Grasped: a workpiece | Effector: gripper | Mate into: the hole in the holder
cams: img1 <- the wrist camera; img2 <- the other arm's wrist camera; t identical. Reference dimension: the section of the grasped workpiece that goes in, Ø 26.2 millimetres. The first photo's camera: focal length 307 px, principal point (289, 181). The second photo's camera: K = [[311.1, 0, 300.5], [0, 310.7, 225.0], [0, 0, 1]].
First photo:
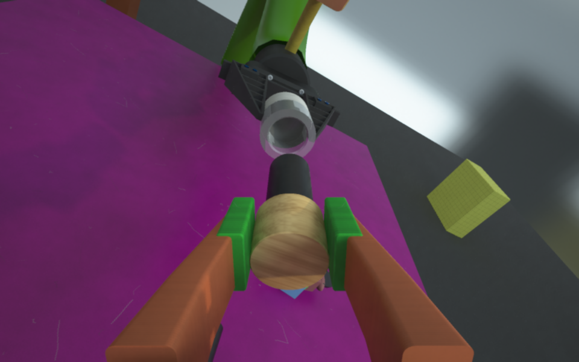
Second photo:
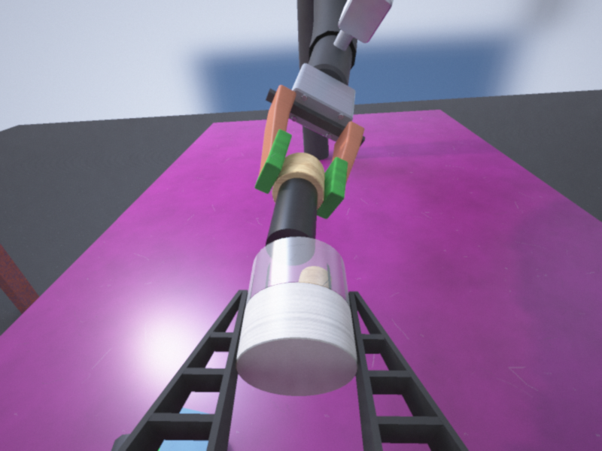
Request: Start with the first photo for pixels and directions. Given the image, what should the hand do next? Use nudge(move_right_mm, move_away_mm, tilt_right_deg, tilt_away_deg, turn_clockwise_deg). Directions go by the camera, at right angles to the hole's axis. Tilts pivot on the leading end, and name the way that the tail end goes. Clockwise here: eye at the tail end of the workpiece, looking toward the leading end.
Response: nudge(2.5, -13.0, 4, 1, 0)
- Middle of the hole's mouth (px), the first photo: (287, 136)
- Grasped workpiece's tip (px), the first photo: (289, 171)
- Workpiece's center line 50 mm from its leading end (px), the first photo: (289, 219)
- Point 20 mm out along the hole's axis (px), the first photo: (289, 148)
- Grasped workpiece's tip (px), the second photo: (290, 248)
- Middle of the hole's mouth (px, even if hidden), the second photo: (298, 271)
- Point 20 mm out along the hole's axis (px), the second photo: (299, 239)
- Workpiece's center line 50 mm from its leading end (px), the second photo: (297, 196)
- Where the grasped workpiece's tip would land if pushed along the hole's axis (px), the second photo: (288, 289)
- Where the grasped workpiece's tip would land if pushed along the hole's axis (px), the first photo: (286, 153)

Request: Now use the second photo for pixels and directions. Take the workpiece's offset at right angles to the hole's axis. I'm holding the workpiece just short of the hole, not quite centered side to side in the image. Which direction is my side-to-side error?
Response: Leftward.

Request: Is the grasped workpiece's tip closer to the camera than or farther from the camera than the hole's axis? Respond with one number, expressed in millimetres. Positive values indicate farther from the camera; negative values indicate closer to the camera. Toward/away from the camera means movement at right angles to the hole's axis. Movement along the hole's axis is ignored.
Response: 12

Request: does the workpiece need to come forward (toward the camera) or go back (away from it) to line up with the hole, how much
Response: forward, 12 mm
